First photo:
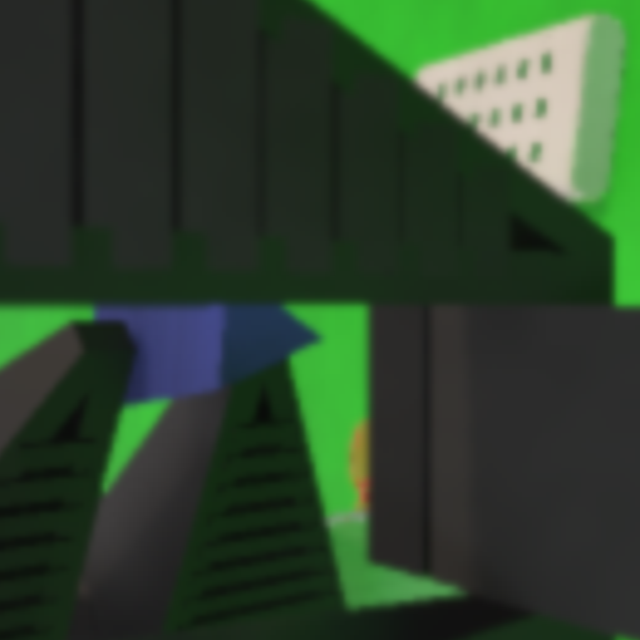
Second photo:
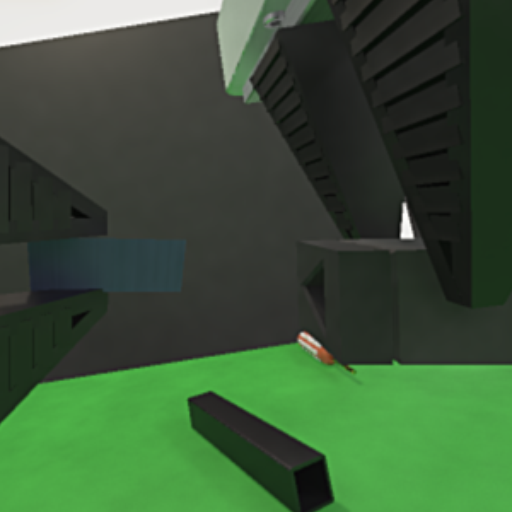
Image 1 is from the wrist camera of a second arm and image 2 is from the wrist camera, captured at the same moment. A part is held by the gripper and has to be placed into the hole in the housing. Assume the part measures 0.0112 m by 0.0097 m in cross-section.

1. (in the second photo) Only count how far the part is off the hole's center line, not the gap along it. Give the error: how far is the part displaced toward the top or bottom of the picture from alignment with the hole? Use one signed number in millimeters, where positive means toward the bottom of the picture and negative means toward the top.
-6.8 mm
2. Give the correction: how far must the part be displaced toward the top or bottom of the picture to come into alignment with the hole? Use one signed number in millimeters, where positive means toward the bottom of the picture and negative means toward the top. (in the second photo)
+6.8 mm
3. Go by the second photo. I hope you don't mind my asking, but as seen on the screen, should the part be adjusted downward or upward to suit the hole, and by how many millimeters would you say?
Downward, 6.8 mm
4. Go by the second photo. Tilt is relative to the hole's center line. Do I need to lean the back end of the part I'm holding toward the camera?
No.
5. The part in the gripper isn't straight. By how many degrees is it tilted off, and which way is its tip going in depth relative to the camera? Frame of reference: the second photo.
9°, tip away from the camera
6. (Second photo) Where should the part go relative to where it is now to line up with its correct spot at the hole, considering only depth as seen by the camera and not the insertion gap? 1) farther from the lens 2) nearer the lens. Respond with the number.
2
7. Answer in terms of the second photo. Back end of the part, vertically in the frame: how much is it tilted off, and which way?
2°, up
